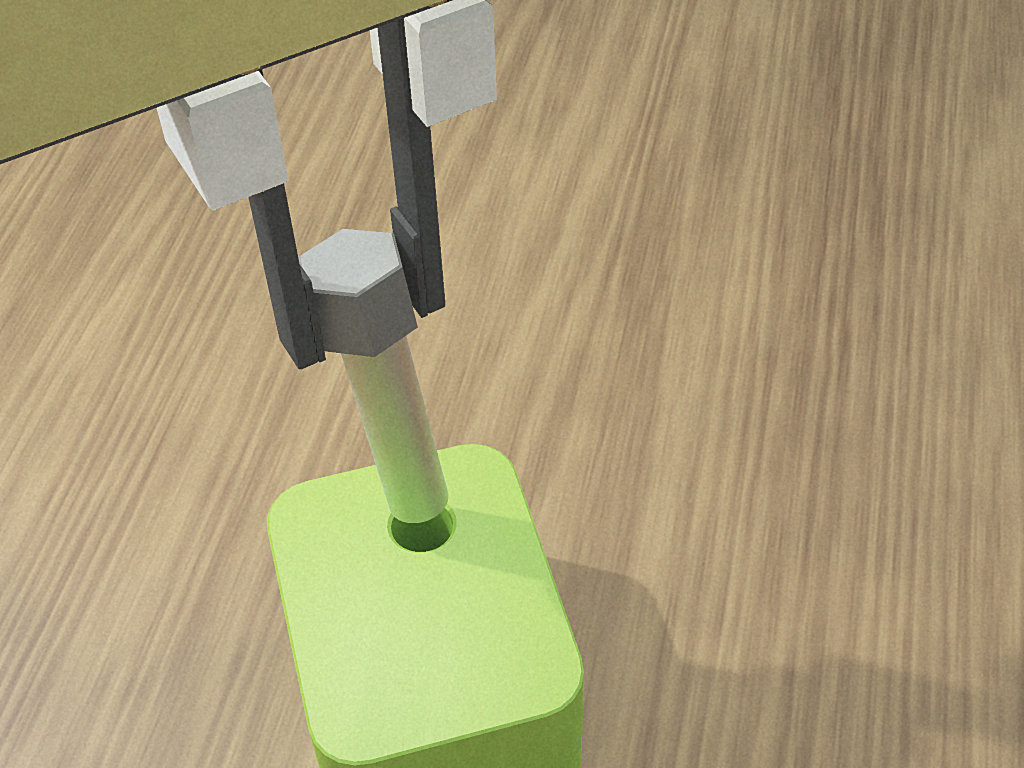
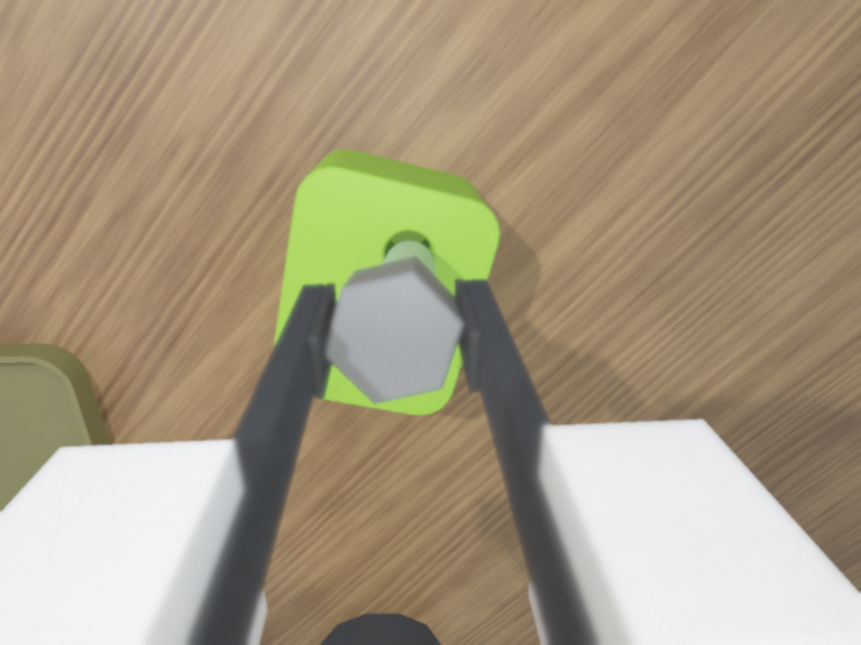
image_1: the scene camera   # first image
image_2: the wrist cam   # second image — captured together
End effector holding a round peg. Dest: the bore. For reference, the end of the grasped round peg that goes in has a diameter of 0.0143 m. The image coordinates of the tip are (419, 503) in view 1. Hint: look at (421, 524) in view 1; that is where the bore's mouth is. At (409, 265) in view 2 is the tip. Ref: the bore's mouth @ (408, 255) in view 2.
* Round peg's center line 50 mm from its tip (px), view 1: (374, 347)
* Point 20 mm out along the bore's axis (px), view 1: (415, 474)
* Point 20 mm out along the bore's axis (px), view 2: (410, 277)
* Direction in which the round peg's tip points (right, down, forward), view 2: [0.00, -0.27, 0.96]
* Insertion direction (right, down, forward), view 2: [-0.06, -0.41, 0.91]
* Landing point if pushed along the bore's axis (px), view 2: (409, 256)
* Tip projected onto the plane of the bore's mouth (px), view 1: (422, 524)

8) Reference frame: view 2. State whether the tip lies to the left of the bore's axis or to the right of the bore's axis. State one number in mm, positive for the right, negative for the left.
0.0

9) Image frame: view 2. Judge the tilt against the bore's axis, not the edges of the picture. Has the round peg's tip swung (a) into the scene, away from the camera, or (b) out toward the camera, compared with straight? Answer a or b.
a

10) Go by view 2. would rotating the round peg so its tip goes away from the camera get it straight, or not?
no

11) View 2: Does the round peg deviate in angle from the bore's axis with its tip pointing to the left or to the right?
Right
